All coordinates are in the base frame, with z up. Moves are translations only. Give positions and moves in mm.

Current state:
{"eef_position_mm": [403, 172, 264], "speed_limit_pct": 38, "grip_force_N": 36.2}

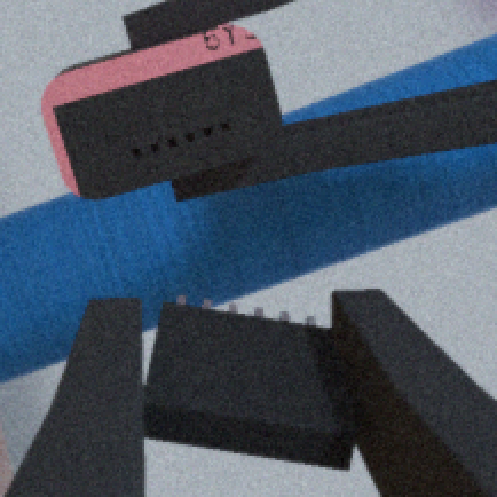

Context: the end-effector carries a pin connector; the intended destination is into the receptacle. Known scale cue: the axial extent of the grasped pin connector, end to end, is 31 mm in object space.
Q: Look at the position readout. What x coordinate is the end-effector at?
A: 403 mm
